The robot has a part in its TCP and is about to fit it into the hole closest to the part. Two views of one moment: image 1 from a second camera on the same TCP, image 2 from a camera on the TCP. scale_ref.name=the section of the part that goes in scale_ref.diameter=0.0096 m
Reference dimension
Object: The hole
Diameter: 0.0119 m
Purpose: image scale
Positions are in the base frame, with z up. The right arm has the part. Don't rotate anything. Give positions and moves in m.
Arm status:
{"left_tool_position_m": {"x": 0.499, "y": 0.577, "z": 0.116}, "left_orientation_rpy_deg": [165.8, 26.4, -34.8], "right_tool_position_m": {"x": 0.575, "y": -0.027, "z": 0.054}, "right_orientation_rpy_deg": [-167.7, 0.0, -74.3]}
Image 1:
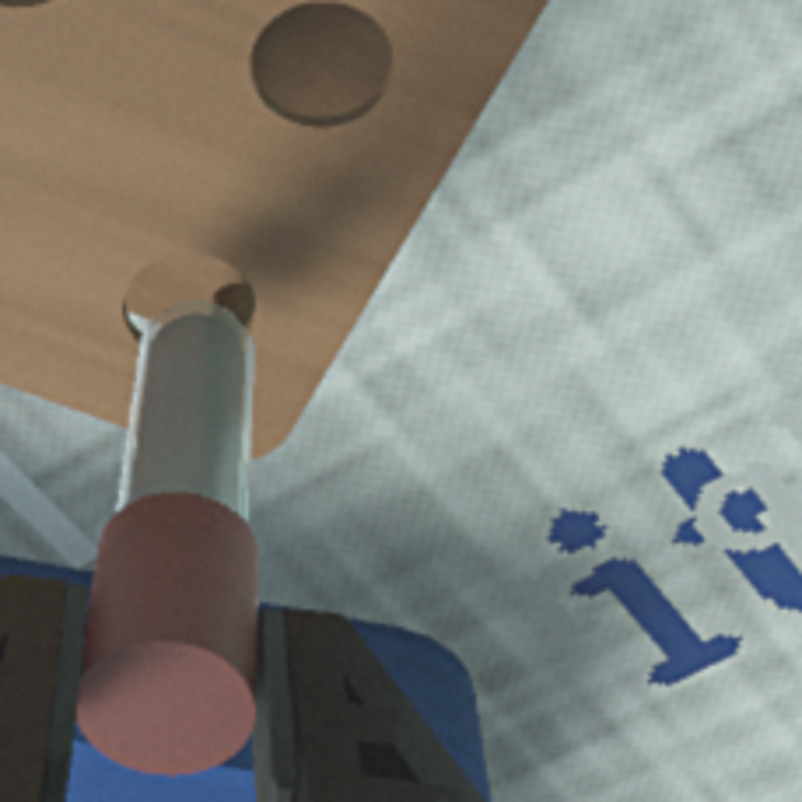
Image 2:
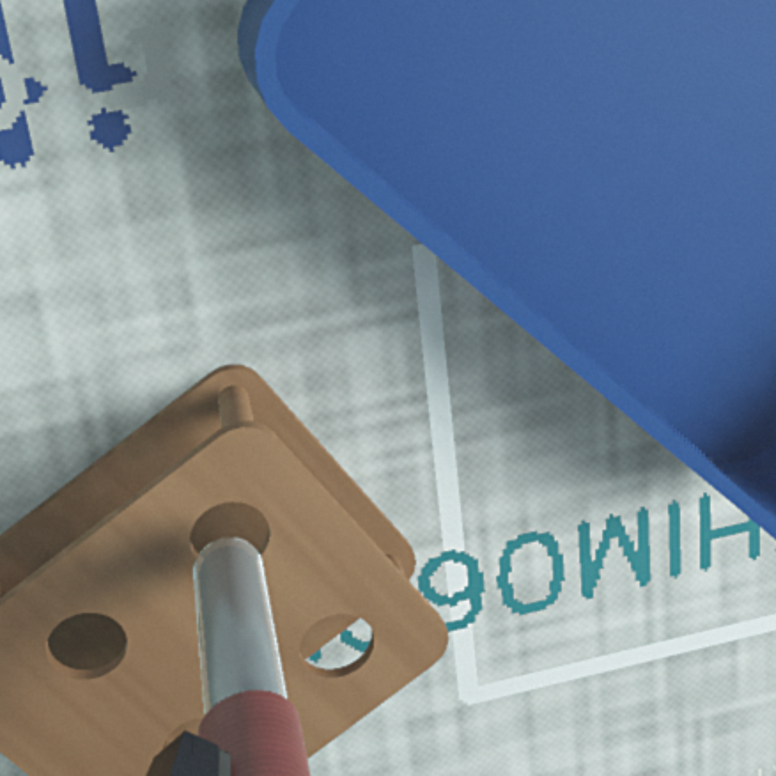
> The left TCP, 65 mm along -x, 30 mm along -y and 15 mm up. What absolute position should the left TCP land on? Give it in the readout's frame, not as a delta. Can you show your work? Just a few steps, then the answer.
Now at {"x": 0.499, "y": 0.577, "z": 0.116}
Move by {"x": -0.065, "y": -0.030, "z": 0.015}
x: 0.499 - 0.065 = 0.434
y: 0.577 - 0.030 = 0.547
z: 0.116 + 0.015 = 0.131
Final answer: {"x": 0.434, "y": 0.547, "z": 0.131}

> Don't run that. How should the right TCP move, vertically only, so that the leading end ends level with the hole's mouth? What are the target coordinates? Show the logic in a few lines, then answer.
Now at {"x": 0.575, "y": -0.027, "z": 0.054}
Move by {"x": 0.000, "y": 0.000, "z": -0.005}
x: 0.575 + 0.000 = 0.575
y: -0.027 + 0.000 = -0.027
z: 0.054 - 0.005 = 0.049
Final answer: {"x": 0.575, "y": -0.027, "z": 0.049}
